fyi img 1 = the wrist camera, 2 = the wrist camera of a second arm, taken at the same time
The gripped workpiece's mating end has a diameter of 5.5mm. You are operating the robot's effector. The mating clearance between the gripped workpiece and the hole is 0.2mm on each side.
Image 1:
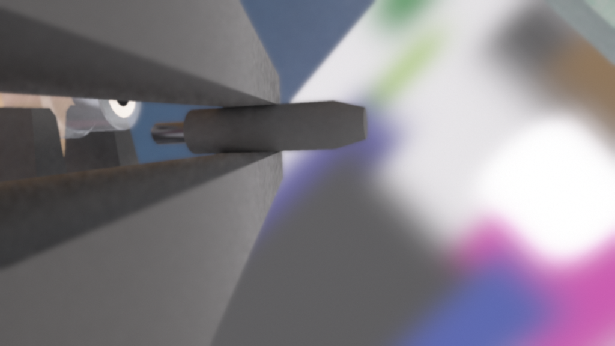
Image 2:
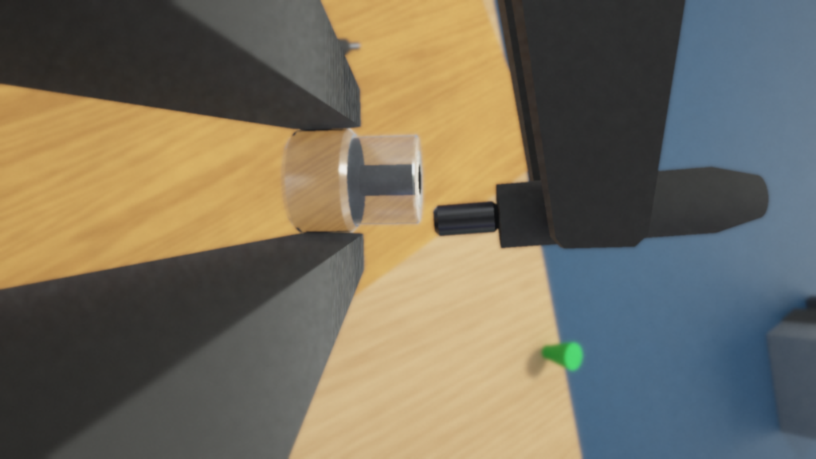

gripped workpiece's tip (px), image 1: (155, 133)
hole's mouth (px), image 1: (121, 93)
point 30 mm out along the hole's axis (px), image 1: (244, 87)
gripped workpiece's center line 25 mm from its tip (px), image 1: (248, 129)
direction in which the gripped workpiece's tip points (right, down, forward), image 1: [-0.97, 0.02, 0.25]
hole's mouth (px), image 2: (419, 179)
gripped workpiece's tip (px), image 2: (433, 221)
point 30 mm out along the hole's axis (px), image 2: (582, 176)
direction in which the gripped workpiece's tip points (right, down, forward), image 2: [-0.99, 0.07, 0.10]
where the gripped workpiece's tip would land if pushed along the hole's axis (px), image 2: (414, 221)
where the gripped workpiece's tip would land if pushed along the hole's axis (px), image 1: (143, 134)

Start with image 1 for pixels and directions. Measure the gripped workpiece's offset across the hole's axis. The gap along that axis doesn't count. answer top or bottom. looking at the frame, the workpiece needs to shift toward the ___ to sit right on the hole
top

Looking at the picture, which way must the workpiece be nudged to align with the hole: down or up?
Up

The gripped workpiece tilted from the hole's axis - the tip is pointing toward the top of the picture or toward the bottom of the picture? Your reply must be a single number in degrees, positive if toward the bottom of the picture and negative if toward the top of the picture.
1

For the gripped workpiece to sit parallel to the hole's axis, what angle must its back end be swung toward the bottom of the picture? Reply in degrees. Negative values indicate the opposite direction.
1

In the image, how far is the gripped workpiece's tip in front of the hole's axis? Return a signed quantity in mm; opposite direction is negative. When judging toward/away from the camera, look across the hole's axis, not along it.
-7.4

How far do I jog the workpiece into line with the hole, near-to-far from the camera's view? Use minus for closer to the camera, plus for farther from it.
-7.4 mm

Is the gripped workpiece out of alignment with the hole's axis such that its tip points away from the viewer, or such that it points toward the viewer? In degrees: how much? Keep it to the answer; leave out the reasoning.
away, 4°

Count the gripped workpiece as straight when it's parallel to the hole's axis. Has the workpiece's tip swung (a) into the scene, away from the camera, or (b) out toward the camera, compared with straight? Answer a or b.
a
